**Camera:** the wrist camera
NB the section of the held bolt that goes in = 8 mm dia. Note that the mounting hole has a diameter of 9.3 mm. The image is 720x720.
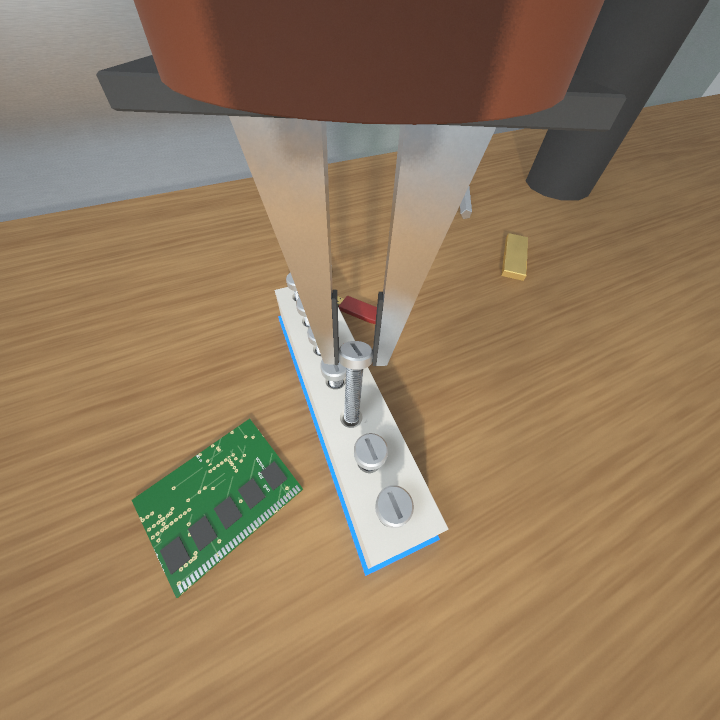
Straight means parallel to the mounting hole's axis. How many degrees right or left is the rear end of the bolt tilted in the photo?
2° right.

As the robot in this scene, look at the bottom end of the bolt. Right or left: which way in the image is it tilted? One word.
left

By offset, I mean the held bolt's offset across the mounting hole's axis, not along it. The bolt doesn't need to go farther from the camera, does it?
Yes, it does.

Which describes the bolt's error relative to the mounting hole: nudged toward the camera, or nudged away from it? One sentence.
It's nudged toward the camera.

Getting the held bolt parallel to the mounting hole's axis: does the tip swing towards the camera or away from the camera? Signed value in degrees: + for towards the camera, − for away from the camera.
-19

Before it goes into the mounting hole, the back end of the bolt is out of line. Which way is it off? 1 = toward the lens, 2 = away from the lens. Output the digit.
2

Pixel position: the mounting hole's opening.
[351, 417]

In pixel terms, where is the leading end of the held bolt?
[351, 417]

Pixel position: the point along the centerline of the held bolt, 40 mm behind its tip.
[355, 354]

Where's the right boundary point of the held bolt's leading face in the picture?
[358, 418]

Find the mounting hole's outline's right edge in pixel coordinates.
[359, 417]

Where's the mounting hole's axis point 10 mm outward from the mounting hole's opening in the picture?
[351, 408]

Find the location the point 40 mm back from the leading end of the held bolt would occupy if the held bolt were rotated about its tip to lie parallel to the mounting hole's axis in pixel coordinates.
[352, 376]

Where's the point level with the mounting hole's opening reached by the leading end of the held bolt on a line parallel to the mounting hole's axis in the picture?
[351, 419]
